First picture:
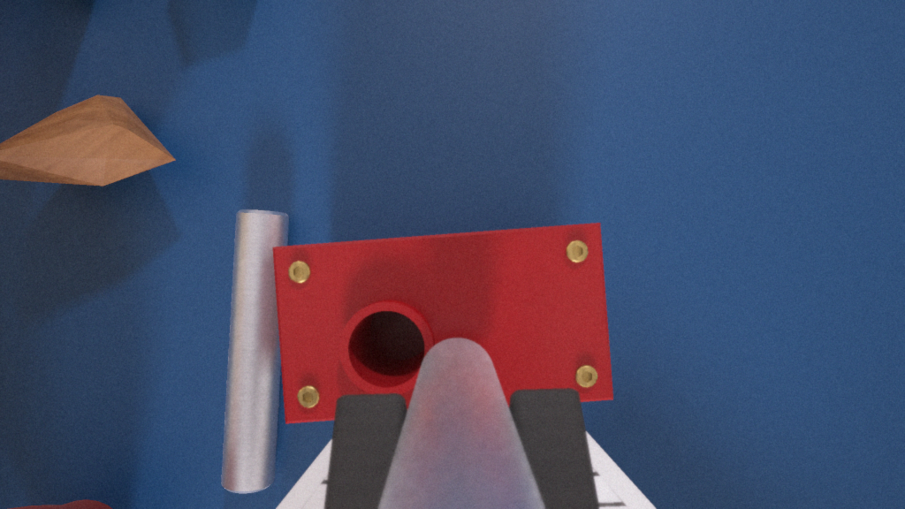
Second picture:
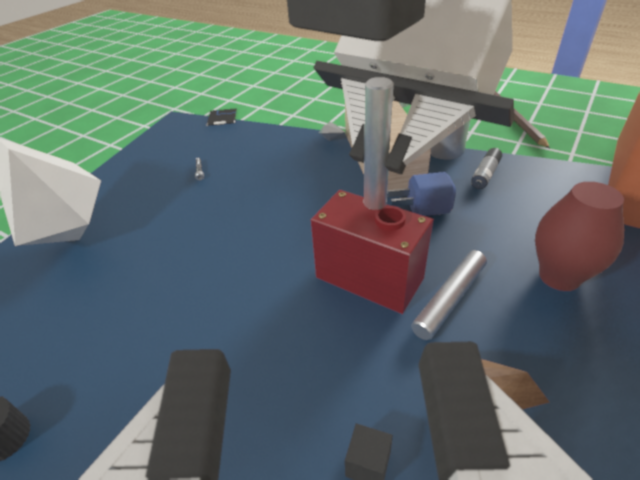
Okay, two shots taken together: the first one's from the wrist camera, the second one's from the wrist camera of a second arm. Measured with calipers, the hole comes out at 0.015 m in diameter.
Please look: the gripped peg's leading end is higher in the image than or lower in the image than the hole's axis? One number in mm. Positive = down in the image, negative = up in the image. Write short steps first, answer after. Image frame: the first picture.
Tip at (457, 374), hole at (386, 349)
Gap along the axis ≈ 0.1 mm
Pushed straight in, it lands at (457, 373)
Its miss has a component of 24.8 px down in the image
Scale that way ≈ 5.11 px/mm
Offset = 24.8 / 5.11 = 4.9 mm
Answer: 4.9
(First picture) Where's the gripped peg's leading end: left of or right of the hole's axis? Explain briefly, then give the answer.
Tip at (457, 374), hole at (386, 349)
Gap along the axis ≈ 0.1 mm
Pushed straight in, it lands at (457, 373)
Its miss has a component of 70.7 px right
Scale that way ≈ 5.11 px/mm
Offset = 70.7 / 5.11 = 13.8 mm
Answer: right
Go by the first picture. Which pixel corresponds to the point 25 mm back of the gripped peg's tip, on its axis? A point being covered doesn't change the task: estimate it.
(458, 408)
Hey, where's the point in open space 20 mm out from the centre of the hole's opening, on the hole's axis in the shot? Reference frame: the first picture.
(371, 369)
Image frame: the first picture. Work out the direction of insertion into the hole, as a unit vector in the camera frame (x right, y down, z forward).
[0.00, 0.00, 1.00]
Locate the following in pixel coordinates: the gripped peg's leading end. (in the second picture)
(375, 203)
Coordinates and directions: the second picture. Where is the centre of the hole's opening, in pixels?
(390, 215)
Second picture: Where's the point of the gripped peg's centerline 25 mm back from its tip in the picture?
(376, 170)
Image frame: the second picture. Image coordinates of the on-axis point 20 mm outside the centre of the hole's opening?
(392, 188)
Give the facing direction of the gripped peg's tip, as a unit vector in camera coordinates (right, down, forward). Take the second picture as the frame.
[0.06, 0.74, 0.67]
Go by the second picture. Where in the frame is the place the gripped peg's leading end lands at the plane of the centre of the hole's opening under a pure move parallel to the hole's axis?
(375, 203)
